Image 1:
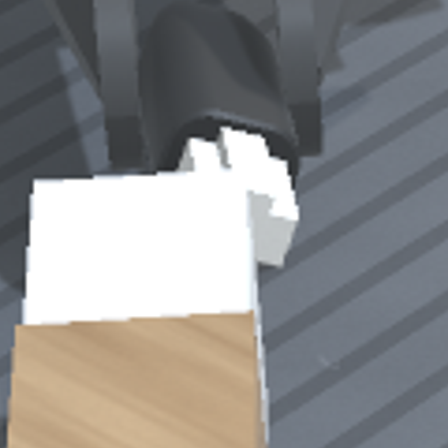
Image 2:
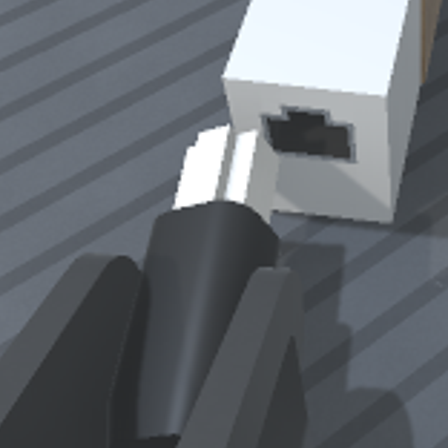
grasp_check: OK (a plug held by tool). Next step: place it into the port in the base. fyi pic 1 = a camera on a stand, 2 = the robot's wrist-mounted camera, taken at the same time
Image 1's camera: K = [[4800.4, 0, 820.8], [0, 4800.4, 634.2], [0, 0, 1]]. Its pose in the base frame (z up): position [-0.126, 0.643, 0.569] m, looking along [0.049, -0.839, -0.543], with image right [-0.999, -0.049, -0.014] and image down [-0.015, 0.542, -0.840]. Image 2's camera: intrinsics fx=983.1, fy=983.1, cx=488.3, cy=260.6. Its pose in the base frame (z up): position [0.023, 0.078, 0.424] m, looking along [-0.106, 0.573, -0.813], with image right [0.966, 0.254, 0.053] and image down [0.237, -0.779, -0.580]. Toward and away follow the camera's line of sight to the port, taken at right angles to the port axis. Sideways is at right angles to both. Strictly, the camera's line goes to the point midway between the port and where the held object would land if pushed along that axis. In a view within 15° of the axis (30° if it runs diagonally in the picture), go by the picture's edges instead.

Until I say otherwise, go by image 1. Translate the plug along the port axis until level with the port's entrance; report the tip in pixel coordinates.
(241, 251)
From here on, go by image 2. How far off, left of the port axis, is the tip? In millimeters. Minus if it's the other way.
10
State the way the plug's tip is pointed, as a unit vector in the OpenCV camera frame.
[0.00, -0.82, 0.58]
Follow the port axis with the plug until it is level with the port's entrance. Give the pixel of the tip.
(242, 128)
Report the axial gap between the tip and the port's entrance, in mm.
5
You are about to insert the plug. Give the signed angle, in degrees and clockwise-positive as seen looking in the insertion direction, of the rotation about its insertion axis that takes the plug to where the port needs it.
+22°
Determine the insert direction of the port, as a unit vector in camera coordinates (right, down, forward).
[0.10, -0.81, 0.58]
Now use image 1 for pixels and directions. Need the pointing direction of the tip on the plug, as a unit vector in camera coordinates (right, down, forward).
[0.20, 0.52, -0.83]
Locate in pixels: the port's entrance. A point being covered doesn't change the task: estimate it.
(151, 262)
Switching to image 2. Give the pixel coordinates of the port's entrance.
(309, 139)
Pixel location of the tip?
(234, 151)
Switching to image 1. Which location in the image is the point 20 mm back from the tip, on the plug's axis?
(223, 154)
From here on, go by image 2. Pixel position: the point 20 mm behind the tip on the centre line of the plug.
(212, 261)
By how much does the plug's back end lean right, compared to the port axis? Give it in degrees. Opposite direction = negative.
6
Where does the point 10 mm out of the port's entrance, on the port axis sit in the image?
(295, 189)
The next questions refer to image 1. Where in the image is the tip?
(241, 231)
